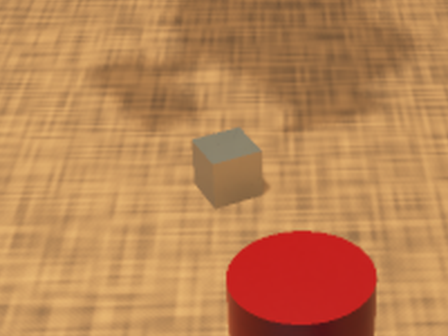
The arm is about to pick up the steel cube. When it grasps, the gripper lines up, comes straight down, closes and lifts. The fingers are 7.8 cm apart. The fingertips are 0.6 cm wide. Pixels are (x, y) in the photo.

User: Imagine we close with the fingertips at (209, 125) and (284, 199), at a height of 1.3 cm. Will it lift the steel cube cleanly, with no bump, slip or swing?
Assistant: Yes
